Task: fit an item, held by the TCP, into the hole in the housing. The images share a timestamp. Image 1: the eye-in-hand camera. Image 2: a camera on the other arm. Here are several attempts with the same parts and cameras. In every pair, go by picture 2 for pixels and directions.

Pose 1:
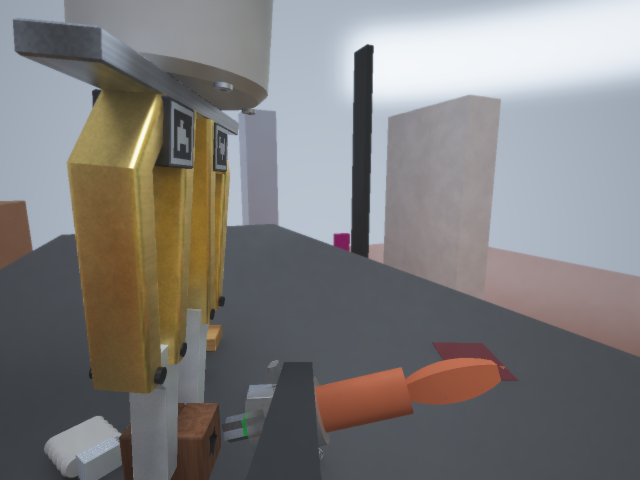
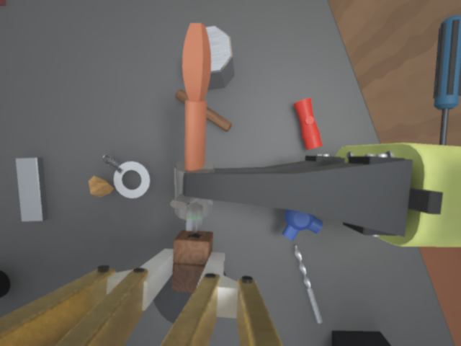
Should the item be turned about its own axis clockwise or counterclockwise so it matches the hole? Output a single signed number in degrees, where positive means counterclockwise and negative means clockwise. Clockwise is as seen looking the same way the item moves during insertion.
11.0
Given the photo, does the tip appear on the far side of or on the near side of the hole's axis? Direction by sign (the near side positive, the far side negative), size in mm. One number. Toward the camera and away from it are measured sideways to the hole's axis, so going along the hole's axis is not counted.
4.8
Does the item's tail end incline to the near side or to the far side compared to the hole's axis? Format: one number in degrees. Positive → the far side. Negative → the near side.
-15.0
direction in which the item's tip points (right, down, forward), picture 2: [-0.06, 0.94, 0.33]

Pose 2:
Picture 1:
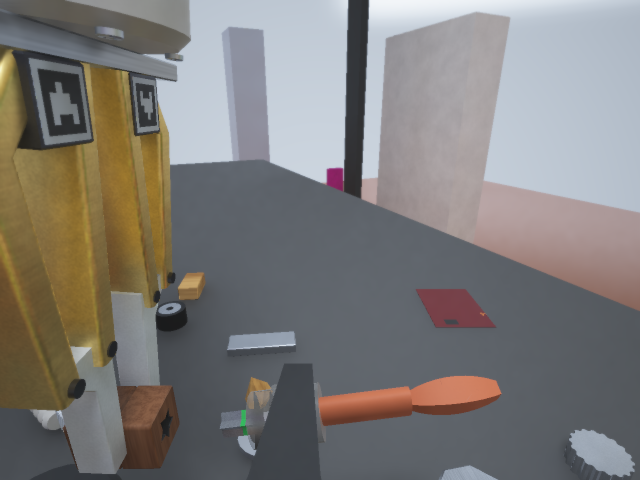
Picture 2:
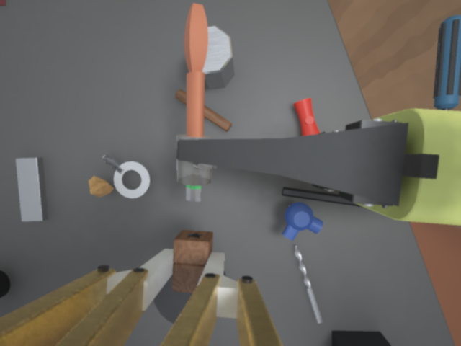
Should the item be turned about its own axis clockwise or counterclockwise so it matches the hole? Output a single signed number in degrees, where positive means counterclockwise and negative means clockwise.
-25.6
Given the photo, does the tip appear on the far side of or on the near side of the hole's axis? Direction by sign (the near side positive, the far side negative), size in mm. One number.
-1.5
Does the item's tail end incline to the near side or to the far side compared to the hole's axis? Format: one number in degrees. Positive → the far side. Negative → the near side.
-7.7
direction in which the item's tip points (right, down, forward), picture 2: [-0.04, 0.98, 0.21]

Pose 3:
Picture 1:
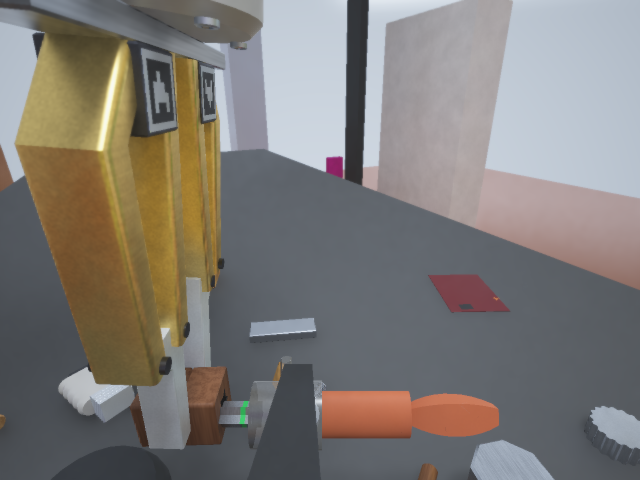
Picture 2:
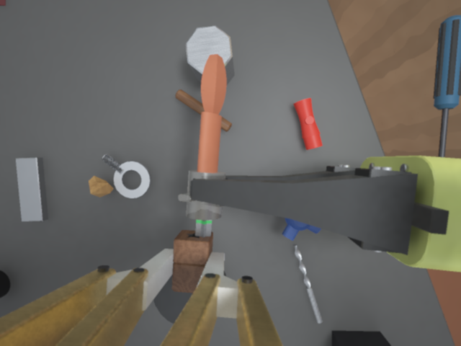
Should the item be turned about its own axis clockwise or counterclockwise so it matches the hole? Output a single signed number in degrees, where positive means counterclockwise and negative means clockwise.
24.9
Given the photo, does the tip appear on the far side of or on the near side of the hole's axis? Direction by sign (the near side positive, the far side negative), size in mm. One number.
0.7
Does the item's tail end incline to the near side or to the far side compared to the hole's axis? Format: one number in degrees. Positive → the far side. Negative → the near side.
0.3
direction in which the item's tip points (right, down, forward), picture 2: [-0.08, 0.99, 0.06]

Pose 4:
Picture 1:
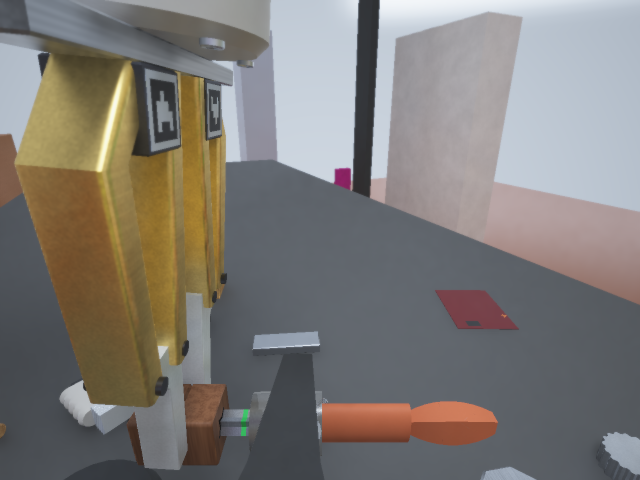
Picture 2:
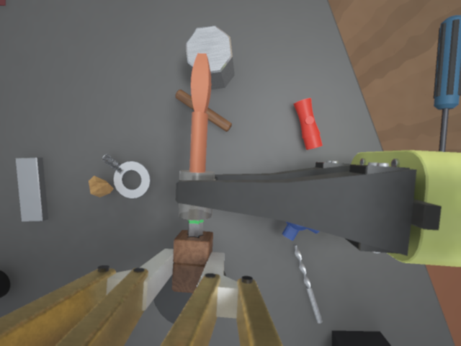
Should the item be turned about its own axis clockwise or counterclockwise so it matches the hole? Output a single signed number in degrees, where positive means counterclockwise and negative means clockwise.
0.0
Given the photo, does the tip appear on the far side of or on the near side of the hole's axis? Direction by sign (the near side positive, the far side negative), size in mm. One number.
0.0
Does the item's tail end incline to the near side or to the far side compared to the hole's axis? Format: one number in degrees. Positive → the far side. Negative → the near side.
0.0
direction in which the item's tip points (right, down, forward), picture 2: [-0.05, 1.00, 0.07]

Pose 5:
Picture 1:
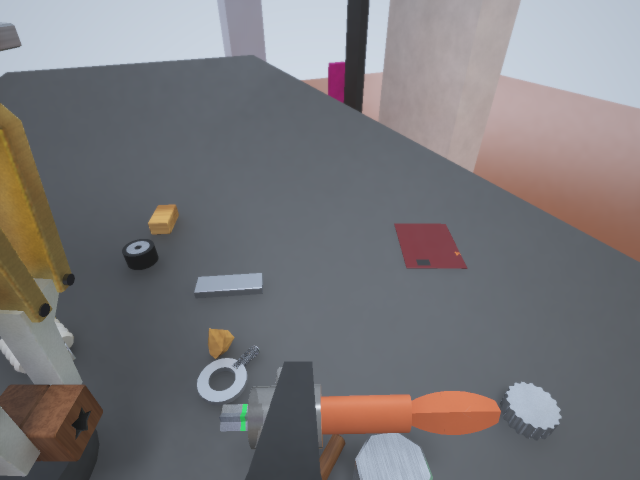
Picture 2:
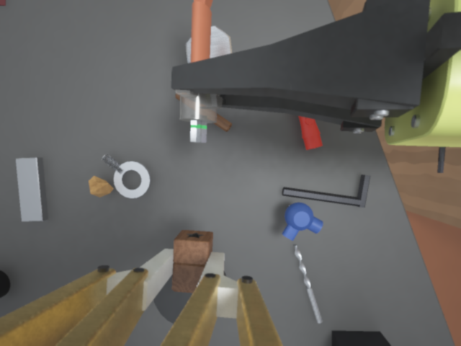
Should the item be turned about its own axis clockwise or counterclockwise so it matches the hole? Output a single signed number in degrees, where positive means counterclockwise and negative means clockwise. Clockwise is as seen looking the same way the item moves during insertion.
12.8
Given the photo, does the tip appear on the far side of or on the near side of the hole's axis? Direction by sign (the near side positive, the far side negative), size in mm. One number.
2.9
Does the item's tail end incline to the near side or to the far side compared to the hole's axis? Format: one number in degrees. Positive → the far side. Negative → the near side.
-2.0
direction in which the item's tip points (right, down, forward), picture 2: [-0.05, 0.99, 0.11]
